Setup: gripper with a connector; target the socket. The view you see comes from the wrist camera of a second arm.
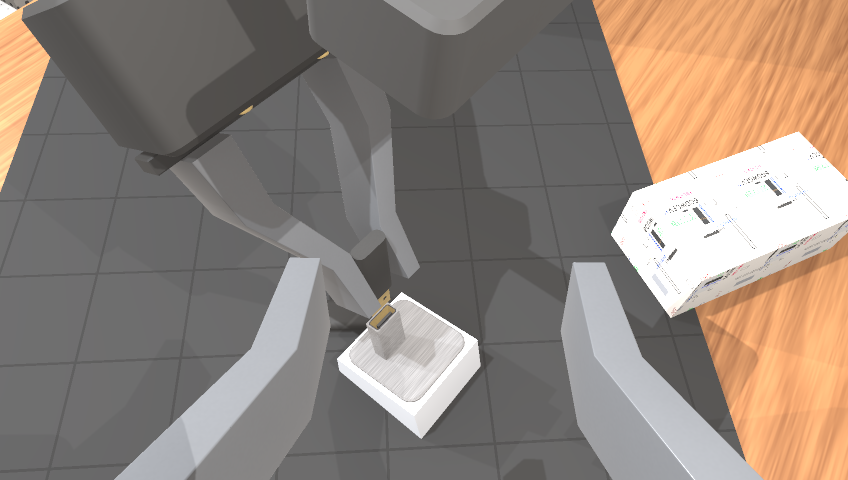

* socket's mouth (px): (382,317)
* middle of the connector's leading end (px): (378,305)
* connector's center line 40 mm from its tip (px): (370,255)
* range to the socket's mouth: 29.8 cm
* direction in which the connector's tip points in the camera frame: [0.02, 0.58, 0.81]
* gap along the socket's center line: 9.1 mm
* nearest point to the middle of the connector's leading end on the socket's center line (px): (379,306)
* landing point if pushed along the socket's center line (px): (381,316)
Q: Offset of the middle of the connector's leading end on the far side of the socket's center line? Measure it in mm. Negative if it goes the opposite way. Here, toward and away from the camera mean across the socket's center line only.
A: 0.6
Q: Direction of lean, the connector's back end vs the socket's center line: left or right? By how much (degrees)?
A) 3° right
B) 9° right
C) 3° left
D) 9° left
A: A
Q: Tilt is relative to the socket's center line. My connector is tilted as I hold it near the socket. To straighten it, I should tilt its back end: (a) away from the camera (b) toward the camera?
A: a
